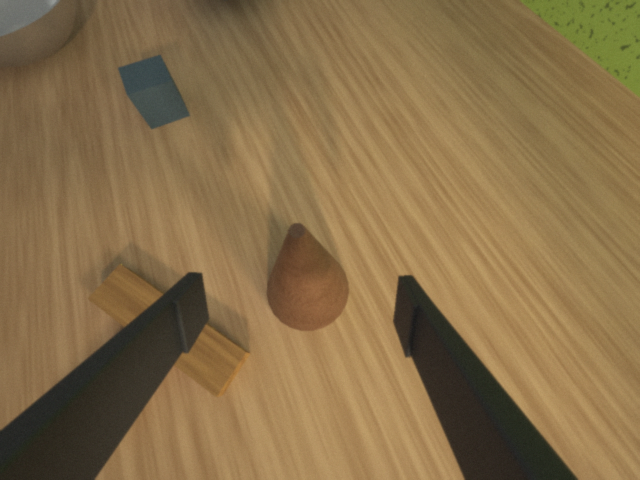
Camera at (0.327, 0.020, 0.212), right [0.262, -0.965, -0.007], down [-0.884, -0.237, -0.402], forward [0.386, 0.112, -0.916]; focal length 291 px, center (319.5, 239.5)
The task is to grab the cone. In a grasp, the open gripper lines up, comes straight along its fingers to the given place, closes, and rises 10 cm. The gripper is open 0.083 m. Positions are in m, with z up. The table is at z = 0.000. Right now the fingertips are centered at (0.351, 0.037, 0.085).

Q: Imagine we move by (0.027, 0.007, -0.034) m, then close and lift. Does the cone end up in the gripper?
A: Yes

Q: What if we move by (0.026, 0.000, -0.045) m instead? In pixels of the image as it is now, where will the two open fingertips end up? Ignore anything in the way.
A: (250, 271) and (385, 273)

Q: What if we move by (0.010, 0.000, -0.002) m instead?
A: (216, 275) and (398, 278)

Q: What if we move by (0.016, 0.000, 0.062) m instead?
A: (147, 187) and (458, 190)

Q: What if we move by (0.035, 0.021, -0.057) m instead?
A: (230, 257) and (353, 258)
